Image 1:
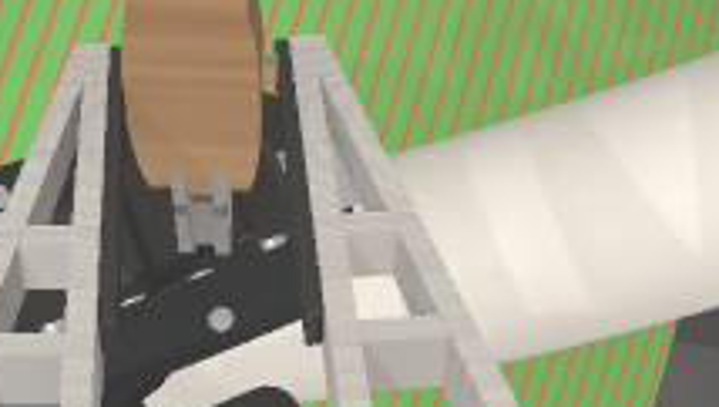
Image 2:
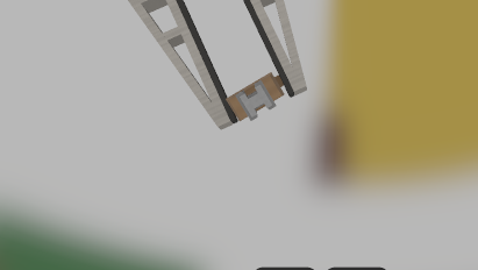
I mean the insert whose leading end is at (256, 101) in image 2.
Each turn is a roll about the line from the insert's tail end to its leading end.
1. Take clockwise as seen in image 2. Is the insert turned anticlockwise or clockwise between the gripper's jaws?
Anticlockwise
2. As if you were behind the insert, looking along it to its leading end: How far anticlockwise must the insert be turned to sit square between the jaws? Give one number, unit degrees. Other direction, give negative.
6
